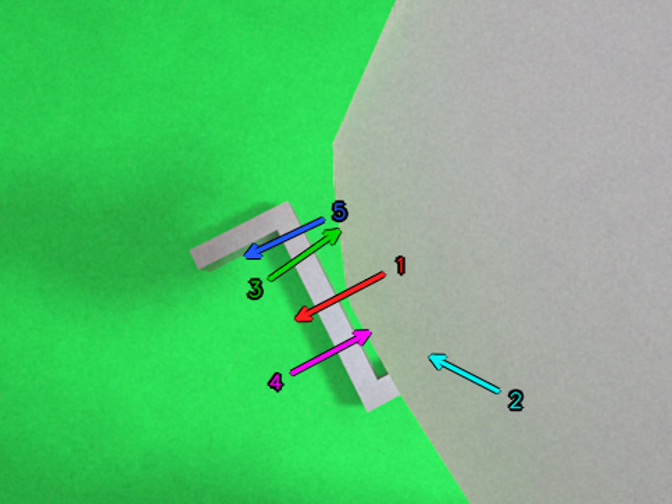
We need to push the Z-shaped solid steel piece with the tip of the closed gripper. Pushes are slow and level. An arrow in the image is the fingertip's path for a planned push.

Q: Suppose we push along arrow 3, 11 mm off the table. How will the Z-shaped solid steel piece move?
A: It slides, and turns clockwise by about 25° (seen from above).
